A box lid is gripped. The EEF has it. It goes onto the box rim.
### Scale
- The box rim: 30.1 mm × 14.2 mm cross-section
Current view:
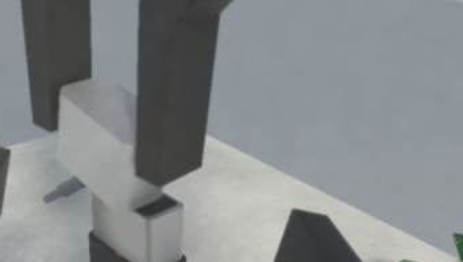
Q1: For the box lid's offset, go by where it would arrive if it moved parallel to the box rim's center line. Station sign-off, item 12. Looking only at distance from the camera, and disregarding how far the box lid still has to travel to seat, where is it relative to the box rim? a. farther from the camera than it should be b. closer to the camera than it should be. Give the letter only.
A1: a
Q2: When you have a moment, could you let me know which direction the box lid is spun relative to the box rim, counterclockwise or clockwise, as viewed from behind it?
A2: Counterclockwise
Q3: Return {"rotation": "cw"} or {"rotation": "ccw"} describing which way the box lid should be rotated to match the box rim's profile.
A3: {"rotation": "cw"}
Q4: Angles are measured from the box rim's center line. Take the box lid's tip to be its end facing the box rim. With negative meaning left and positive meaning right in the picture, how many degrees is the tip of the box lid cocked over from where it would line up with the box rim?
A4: -7°
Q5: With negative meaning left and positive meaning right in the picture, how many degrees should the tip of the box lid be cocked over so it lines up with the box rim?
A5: 7°
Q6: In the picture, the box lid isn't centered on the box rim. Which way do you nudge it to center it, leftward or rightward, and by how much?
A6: Rightward, 8.1 mm
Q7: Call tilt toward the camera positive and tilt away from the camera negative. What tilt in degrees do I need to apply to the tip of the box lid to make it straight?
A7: +10°
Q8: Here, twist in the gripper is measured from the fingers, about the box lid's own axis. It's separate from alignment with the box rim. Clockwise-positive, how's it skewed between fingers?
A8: +4°
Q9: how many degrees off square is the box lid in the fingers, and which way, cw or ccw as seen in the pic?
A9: 4° cw
